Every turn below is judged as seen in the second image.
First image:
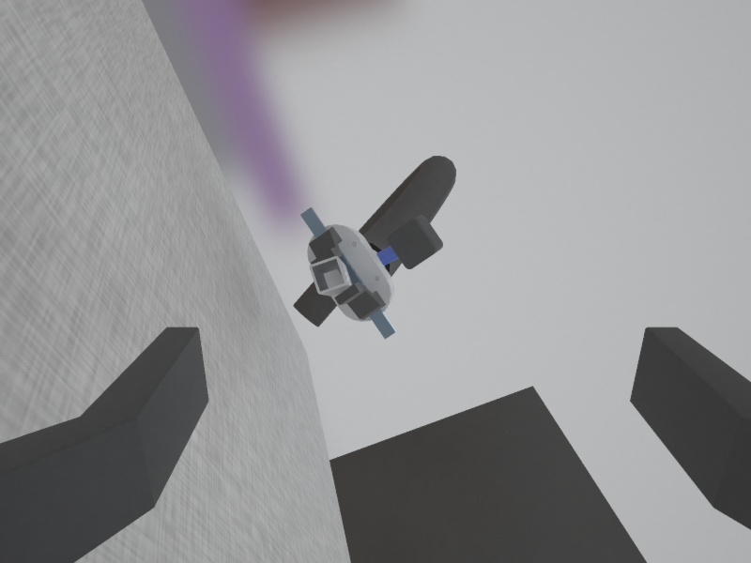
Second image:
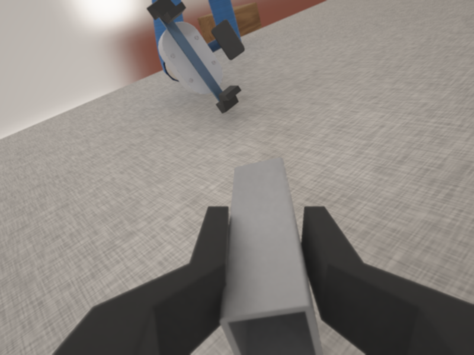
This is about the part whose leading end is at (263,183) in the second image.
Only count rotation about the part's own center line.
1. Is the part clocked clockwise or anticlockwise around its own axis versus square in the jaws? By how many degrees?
15 deg anticlockwise

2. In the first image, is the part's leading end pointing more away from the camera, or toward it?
toward
